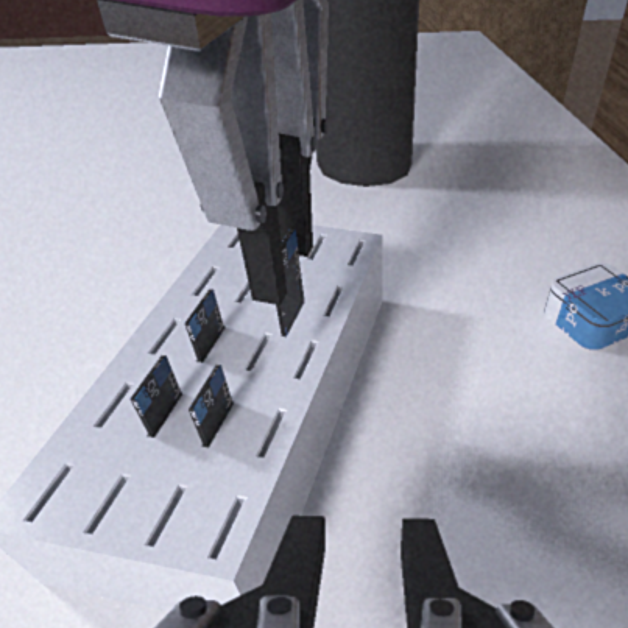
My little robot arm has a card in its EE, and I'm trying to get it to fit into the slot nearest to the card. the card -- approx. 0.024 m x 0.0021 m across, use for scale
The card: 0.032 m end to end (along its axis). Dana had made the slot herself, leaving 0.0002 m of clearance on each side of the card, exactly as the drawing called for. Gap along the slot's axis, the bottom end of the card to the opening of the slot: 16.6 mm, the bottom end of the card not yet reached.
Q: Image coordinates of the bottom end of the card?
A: (293, 319)

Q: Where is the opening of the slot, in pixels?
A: (306, 359)

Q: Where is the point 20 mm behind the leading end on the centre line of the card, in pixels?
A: (286, 274)

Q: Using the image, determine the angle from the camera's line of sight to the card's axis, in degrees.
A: 54

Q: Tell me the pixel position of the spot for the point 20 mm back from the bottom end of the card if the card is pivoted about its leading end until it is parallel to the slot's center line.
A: (286, 274)

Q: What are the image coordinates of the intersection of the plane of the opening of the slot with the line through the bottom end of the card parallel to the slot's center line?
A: (298, 351)

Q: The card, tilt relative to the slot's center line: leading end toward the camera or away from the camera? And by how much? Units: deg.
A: 0 degrees

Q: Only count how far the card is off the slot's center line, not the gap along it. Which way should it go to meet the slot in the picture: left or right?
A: Right

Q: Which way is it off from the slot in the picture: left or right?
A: Left

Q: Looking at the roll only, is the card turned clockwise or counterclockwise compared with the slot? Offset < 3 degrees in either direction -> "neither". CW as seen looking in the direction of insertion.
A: neither

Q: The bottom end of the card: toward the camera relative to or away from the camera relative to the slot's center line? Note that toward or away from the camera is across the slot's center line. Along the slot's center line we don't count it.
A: away

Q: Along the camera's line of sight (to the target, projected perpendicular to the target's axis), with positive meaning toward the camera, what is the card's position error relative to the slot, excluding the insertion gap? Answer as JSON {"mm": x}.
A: {"mm": -6}
